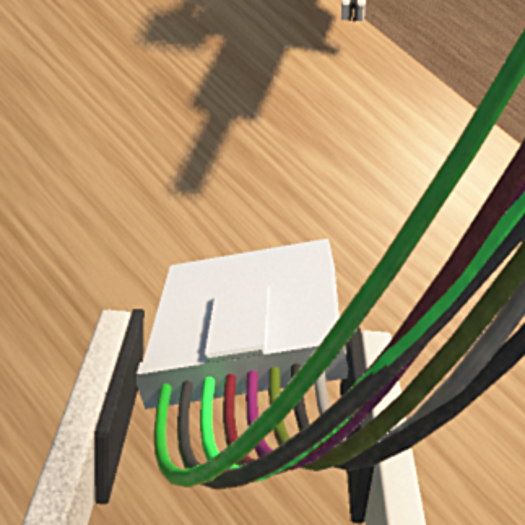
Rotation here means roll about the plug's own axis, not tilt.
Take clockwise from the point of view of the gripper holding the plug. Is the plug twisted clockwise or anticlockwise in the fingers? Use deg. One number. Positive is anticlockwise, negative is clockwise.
16.9
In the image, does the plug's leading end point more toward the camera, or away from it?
away
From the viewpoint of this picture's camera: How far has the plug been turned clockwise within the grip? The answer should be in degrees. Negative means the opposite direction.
-16.9
